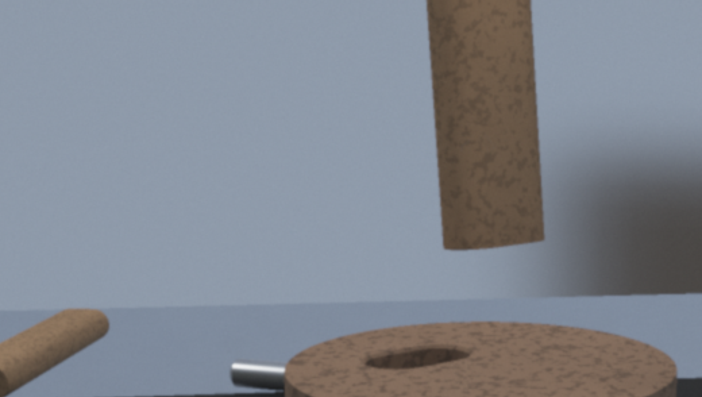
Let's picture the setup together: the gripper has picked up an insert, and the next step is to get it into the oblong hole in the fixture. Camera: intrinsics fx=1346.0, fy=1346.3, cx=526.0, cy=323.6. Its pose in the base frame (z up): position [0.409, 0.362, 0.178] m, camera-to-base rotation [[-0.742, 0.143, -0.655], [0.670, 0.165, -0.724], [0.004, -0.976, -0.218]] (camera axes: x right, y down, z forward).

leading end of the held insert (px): [494, 244]
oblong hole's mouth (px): [417, 356]
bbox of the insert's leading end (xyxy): [443, 238, 544, 250]
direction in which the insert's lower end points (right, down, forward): [0.06, 0.99, 0.15]
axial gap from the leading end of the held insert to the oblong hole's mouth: 33.5 mm
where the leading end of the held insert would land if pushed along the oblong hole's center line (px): [494, 361]

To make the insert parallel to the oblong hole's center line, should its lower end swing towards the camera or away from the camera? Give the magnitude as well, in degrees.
away, 4°

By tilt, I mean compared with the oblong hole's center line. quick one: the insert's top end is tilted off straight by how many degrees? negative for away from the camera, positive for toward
-4°

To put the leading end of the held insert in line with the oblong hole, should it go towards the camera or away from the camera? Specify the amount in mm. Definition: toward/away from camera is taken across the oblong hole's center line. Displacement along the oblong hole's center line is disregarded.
away, 6.1 mm

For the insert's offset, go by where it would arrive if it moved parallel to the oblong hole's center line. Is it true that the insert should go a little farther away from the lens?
Yes

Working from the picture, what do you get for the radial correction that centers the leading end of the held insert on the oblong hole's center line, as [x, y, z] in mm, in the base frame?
[13.1, -18.5, 0.0]

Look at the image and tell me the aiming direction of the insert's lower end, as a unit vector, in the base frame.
[0.00, 0.09, -1.00]

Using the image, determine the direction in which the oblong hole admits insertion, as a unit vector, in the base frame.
[0.00, 0.00, -1.00]

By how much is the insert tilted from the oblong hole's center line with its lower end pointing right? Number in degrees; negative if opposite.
3

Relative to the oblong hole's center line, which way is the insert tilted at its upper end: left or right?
left

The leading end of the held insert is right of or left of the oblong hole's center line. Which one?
right

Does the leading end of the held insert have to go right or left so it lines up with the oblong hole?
left

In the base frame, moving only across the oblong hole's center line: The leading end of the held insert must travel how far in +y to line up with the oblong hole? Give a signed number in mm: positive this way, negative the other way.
-18.5
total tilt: 5°
